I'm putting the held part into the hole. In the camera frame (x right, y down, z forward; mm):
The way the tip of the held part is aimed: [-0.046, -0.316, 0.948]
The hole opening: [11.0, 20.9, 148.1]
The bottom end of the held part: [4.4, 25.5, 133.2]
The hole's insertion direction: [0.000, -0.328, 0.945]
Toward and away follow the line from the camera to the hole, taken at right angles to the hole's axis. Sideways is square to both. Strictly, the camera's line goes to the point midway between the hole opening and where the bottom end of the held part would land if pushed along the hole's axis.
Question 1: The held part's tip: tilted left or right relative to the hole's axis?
Left
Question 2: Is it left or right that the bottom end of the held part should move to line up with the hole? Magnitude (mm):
Right, 6.5 mm
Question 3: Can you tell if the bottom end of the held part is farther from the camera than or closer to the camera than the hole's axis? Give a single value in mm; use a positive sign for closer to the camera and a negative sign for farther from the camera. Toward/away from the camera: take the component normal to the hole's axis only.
+1.3
